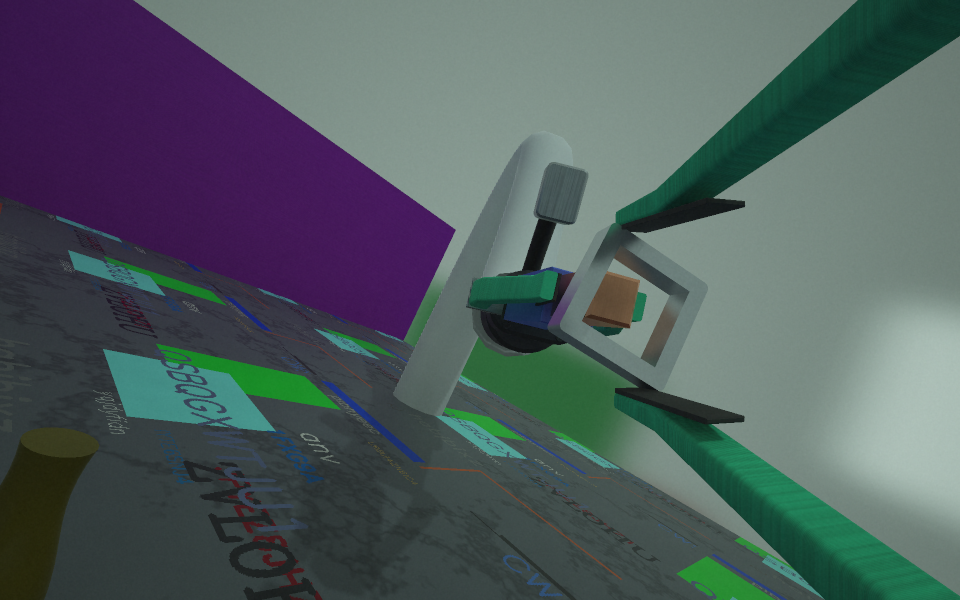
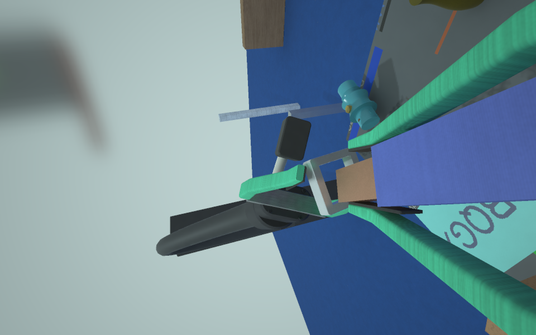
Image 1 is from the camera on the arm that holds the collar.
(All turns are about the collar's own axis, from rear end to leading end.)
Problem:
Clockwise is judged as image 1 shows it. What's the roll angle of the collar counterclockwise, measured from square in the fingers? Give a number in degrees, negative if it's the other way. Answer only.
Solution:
-31
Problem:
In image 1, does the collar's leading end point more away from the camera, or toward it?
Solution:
away
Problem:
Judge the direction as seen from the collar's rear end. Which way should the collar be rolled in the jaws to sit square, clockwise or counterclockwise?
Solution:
counterclockwise
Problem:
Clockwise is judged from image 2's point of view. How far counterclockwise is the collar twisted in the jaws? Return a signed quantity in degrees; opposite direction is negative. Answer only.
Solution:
+31
